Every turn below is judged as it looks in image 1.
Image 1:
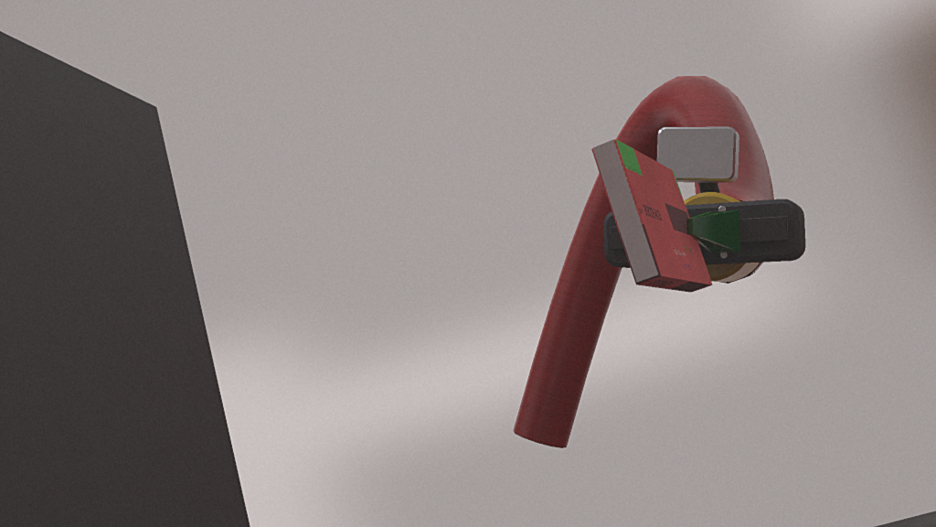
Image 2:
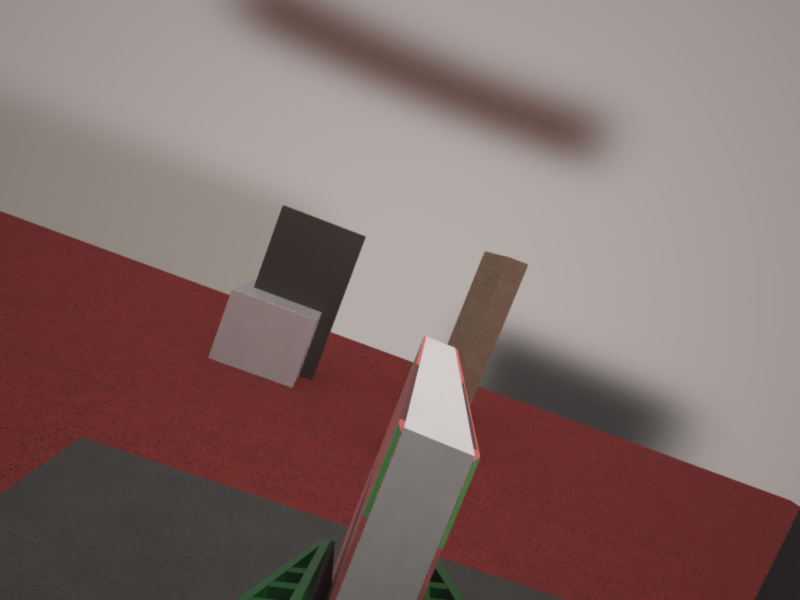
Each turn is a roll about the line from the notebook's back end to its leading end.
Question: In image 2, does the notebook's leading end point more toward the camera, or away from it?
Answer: Away

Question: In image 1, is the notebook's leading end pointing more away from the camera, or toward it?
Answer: Toward

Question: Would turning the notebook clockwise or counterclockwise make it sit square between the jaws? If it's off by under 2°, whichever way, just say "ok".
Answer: Clockwise
